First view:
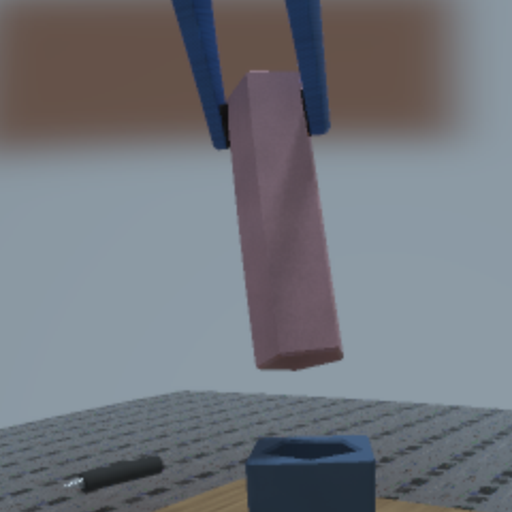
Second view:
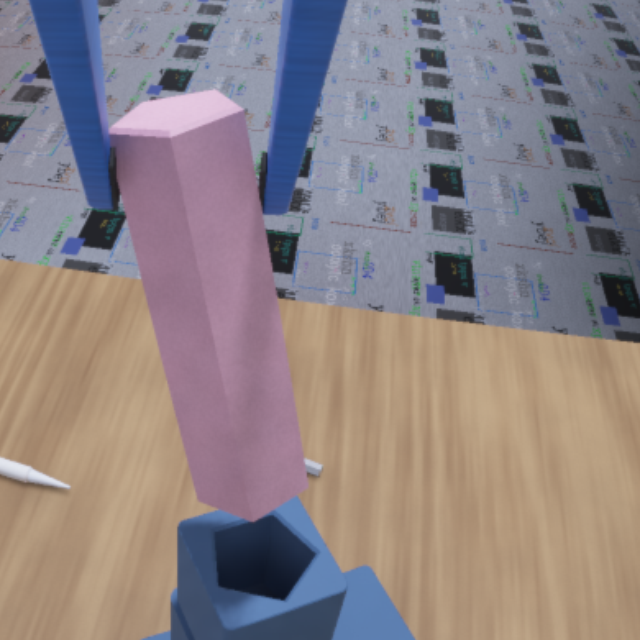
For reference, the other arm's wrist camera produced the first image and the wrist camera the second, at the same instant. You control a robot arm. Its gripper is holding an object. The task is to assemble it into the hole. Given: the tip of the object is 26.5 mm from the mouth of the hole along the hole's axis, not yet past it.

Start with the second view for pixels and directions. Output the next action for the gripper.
Tilt the object's back end 14 deg right and 10 deg to the near side, pivoting on its tip. Roll it 23 deg counterclockwise, as seen from its back end. Move the object 4.5 mm right and 3.9 mm to the near side. Then slide it straight in.

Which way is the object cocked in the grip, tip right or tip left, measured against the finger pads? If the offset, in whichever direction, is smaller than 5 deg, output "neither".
right
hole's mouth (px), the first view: [311, 447]
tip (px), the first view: [303, 362]
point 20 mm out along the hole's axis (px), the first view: [309, 384]
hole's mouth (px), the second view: [261, 555]
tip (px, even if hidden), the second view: [253, 485]
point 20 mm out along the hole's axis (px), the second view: [267, 514]
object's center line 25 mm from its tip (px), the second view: [237, 410]
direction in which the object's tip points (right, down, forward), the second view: [0.19, 0.90, 0.40]
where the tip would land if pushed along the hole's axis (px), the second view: [247, 542]
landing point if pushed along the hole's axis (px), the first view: [305, 444]

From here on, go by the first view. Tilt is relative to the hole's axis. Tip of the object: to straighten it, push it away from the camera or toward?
Away

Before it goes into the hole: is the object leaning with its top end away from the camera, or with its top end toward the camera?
away
